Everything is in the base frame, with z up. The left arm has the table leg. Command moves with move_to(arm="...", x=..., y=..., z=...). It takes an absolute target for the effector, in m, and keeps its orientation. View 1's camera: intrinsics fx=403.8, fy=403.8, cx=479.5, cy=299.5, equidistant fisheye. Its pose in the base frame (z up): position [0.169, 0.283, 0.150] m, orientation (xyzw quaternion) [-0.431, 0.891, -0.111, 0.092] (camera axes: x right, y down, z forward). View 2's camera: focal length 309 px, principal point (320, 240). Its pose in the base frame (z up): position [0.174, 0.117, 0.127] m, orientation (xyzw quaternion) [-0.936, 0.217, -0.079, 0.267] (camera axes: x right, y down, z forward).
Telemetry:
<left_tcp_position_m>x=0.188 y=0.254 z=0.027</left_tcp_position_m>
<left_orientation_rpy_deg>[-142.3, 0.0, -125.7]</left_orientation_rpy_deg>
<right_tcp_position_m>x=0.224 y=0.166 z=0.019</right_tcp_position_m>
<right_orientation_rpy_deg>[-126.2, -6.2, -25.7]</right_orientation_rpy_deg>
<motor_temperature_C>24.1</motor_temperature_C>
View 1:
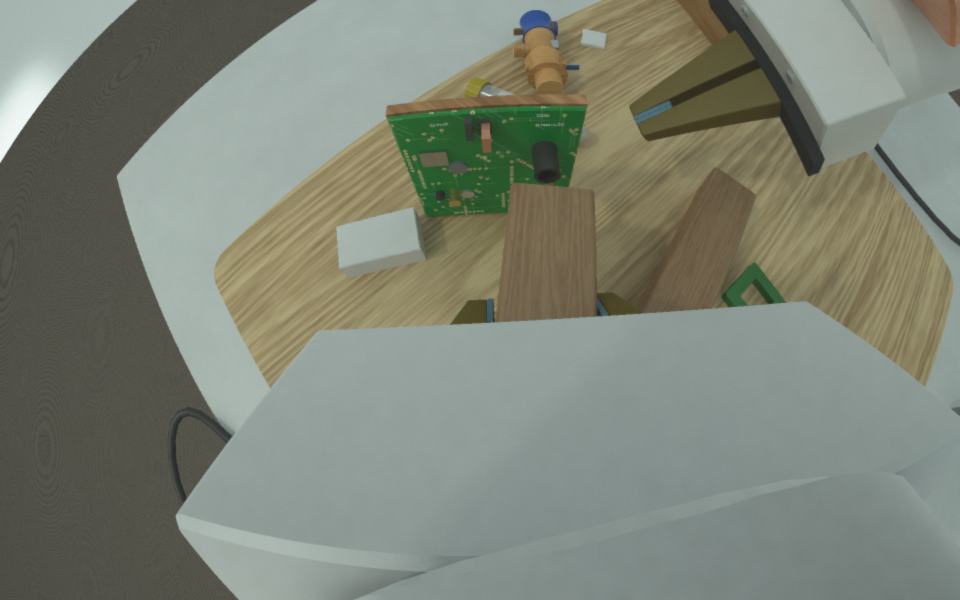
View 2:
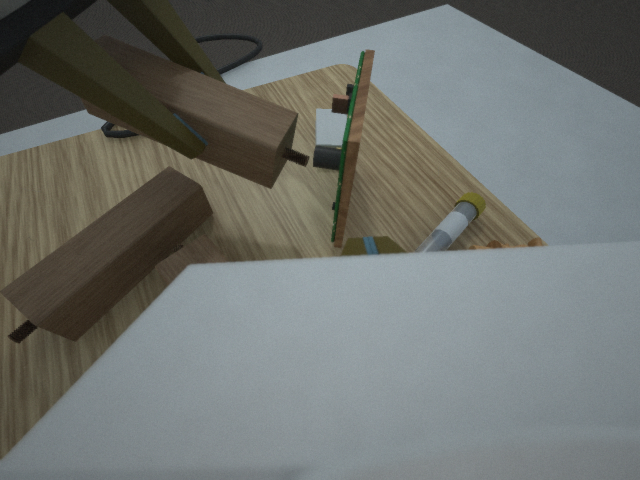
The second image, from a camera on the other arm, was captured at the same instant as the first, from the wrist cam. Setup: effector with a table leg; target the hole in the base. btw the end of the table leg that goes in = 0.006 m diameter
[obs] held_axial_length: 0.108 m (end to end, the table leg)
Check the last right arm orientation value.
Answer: [-126.2, -6.2, -25.7]
